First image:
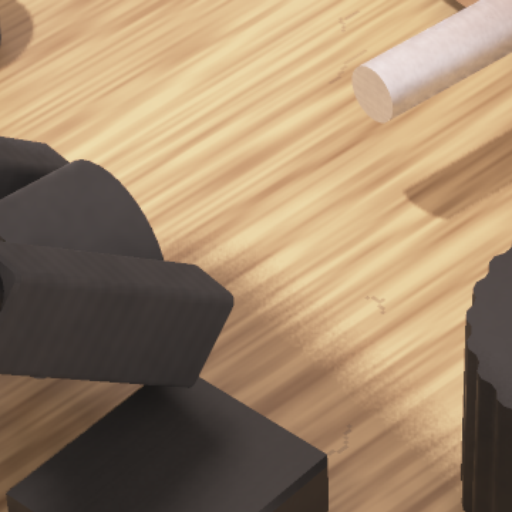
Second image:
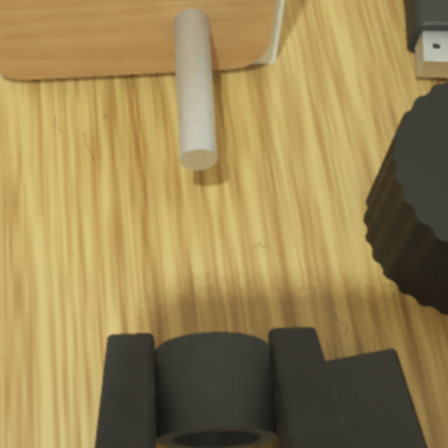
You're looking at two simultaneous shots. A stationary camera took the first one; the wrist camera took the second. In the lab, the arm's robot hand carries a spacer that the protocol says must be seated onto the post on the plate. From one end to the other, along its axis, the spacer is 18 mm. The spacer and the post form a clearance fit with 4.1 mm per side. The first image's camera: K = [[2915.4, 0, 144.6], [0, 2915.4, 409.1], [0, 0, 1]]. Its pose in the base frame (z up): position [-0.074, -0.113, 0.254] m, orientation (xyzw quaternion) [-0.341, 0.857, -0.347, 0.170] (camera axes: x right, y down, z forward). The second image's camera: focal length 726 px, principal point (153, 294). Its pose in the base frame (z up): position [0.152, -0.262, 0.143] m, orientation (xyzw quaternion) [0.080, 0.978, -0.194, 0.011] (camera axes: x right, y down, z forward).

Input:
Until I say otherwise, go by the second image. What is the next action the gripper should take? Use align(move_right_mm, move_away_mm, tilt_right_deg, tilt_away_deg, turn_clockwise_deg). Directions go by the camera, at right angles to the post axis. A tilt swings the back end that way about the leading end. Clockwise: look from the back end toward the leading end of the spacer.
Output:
align(-0.7, 0.3, 0, 0, 0)
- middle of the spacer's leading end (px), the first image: (115, 238)
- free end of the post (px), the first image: (372, 94)
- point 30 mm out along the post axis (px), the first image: (201, 188)
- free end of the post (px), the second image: (198, 159)
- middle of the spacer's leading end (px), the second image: (211, 350)
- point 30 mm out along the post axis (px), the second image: (204, 282)
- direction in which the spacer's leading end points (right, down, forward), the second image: [-0.02, -0.93, 0.38]
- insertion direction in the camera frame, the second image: [-0.02, -0.93, 0.38]
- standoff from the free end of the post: 45.0 mm
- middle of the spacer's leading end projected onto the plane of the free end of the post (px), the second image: (201, 158)
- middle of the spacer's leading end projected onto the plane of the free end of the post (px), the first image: (375, 95)
